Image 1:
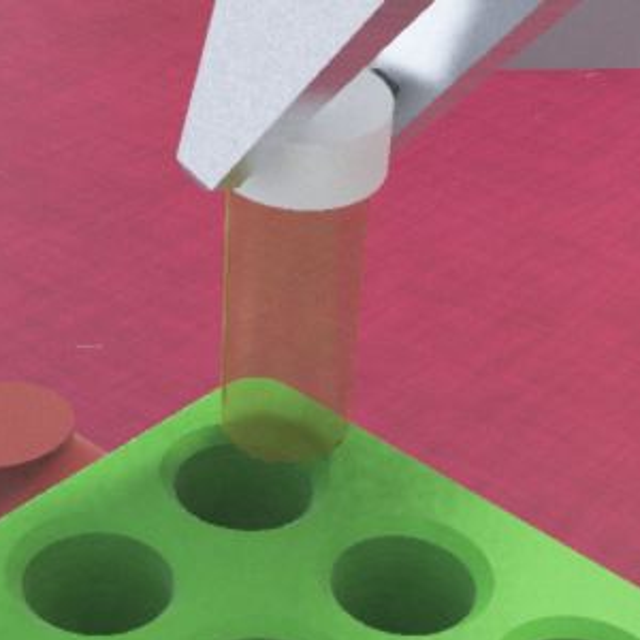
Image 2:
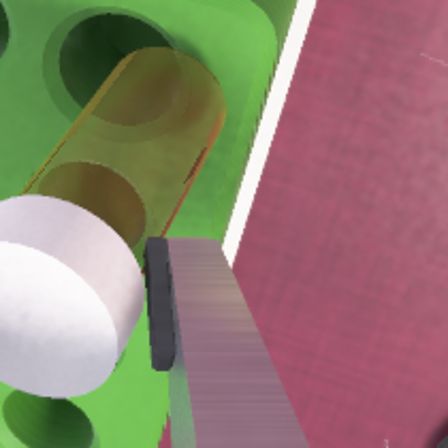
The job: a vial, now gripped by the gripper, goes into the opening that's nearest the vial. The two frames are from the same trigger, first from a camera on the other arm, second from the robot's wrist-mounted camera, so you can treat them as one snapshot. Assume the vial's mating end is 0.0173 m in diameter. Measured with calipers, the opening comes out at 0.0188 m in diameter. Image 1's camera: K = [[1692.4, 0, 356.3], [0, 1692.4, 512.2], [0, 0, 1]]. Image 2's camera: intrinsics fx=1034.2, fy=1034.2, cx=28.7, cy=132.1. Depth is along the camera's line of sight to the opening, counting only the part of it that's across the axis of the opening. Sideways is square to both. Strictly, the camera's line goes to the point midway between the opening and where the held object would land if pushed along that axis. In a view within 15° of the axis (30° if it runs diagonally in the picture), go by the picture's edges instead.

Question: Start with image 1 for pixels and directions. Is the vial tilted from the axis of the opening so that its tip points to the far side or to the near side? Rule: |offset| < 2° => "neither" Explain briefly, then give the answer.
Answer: If it were straight, the vial would be seen about 53° from end-on
It's seen about 50° from end-on
Its back end leans 53 - 50 = 3° to the near side, so its tip points to the far side
=> Far side
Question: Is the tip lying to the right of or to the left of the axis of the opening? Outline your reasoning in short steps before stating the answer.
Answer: Tip at (284, 425), opening at (245, 474)
Gap along the axis ≈ 3.0 mm
Pushed straight in, it lands at (282, 443)
Its miss has a component of 34.0 px right
Scale that way ≈ 7.43 px/mm
Offset = 34.0 / 7.43 = 4.6 mm
=> Right
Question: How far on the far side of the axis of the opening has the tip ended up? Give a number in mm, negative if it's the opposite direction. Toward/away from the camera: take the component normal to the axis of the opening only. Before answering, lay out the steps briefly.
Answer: Image 1: tip at (284, 425), opening at (245, 474)
Image 2: tip at (168, 98), opening at (114, 77)
Let g be the gap along the axis, d the offset away from image 1's camera, and s the offset to the right in image 1
s ≈ 4.6 mm
In image 1 it looks 7.0 mm out along the axis: 0.78 g + 0.63 d - 0.01 s = 7.0
In image 2 it looks -1.3 mm out along the axis: 0.55 g - 0.69 d + 0.48 s = -1.3
Solving: g = 3.0 mm, d = 7.5 mm
=> 7.5
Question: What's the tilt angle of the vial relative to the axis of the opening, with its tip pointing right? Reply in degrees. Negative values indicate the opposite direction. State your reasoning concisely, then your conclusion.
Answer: Tip at (284, 425)
30 mm back along its center line: (295, 240)
If it were straight, that would be at (303, 233)
The difference has a component of 7.1 px left
At about 8.1 px/mm, that's 7.1 / 8.1 = 0.9 mm
Its back end leans asin(0.9 / 30) = 2° that way, so its tip points right
=> 2
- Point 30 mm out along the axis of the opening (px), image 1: (261, 283)
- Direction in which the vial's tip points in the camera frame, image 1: [-0.08, 0.73, 0.68]
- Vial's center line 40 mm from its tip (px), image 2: (60, 267)
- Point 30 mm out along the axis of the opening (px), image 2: (45, 190)
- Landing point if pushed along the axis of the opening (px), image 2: (173, 88)
